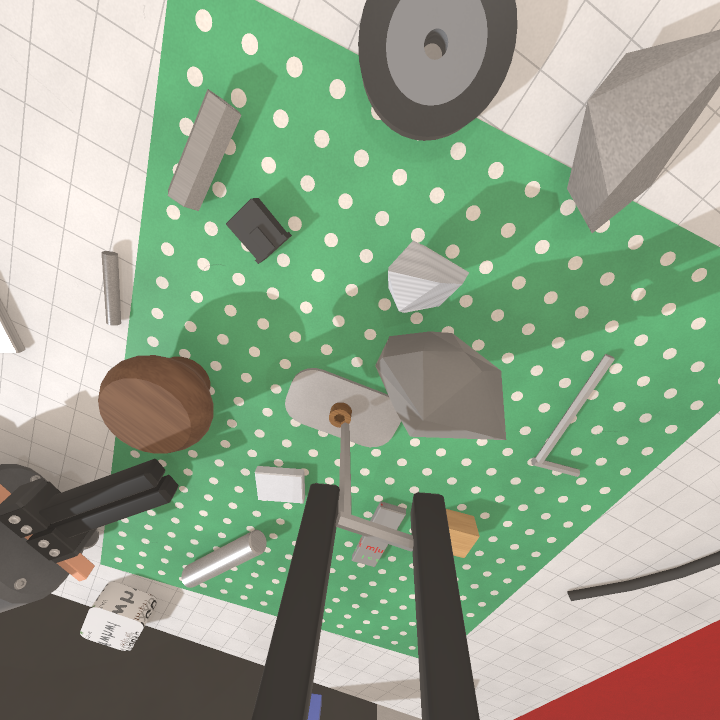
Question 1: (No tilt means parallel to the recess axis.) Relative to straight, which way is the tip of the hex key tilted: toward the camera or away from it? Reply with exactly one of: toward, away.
away
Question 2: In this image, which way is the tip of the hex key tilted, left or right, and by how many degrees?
Left, 4 degrees
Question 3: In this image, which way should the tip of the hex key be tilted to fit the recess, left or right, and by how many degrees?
Right, 4 degrees
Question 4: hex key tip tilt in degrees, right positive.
-4
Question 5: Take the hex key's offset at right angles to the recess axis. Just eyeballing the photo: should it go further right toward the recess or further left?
It should go further left.
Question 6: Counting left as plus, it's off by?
-3.4 mm
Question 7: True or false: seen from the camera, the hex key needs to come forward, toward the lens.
True
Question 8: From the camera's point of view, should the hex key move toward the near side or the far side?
Toward the near side.
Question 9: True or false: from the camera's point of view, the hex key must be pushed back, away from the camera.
False
